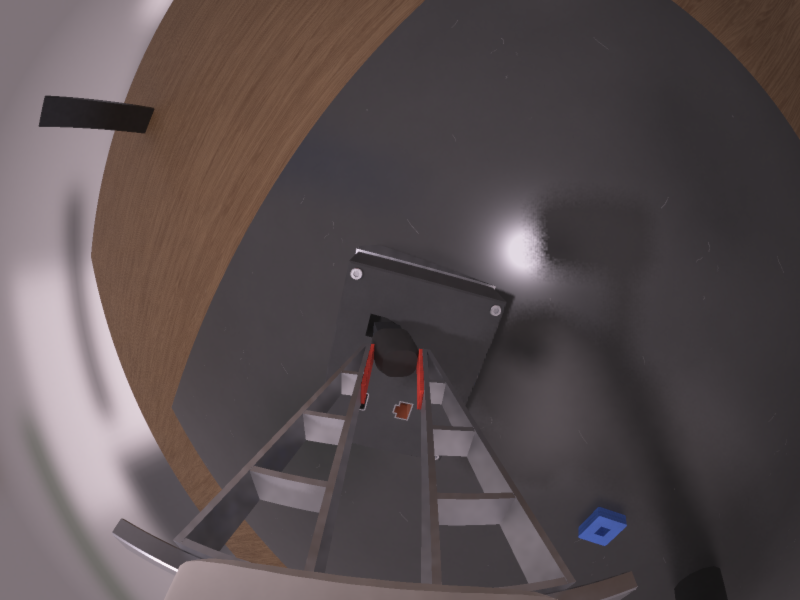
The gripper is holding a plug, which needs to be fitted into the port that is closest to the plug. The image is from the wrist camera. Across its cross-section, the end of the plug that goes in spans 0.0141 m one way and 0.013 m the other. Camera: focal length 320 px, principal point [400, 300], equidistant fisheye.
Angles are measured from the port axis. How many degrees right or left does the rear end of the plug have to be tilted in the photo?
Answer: 14° left.
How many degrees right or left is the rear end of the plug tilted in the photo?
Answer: 14° right.
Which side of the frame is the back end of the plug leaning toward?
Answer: Right
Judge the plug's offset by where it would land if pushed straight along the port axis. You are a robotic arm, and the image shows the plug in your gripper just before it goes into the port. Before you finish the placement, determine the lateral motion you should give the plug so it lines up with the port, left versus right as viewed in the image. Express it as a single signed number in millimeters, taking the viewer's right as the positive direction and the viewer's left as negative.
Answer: -3.3 mm
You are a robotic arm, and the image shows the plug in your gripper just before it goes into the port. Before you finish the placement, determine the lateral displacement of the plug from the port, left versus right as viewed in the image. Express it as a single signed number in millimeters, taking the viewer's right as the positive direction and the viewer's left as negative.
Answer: +3.3 mm
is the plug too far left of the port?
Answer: no
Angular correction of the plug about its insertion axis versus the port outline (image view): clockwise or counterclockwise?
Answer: clockwise
